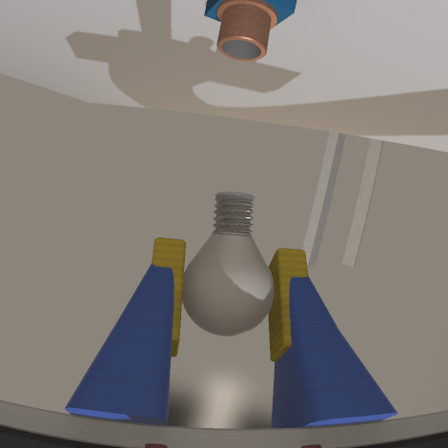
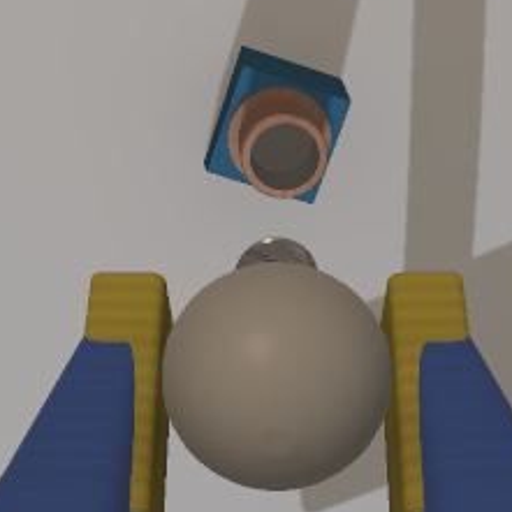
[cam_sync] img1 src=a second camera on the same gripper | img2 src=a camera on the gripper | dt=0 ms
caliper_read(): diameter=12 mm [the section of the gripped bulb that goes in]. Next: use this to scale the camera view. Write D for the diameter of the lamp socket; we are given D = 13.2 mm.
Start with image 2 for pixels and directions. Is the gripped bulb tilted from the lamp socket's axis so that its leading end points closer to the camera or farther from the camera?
closer
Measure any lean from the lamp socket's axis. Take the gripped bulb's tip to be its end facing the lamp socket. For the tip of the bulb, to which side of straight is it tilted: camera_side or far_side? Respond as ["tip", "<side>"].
["tip", "camera_side"]
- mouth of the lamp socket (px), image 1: [241, 49]
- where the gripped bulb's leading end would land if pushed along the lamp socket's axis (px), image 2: [258, 173]
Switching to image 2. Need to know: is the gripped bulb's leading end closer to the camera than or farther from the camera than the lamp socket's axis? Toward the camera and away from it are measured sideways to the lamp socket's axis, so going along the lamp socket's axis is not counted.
farther
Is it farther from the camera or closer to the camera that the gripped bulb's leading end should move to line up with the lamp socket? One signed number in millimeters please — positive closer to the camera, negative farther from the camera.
1.9
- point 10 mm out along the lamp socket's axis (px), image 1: [236, 76]
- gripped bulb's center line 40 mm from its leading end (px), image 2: [276, 438]
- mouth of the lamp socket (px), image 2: [284, 157]
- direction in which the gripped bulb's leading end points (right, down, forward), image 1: [0.08, -0.98, 0.18]
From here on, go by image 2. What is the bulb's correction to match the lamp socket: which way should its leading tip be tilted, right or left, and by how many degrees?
Left, 5 degrees
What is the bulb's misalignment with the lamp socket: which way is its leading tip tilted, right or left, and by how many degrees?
Right, 5 degrees
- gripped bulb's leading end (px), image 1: [235, 195]
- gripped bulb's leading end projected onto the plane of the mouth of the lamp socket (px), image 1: [258, 48]
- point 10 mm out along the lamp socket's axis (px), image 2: [289, 172]
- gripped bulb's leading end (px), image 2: [276, 273]
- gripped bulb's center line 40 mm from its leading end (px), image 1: [224, 332]
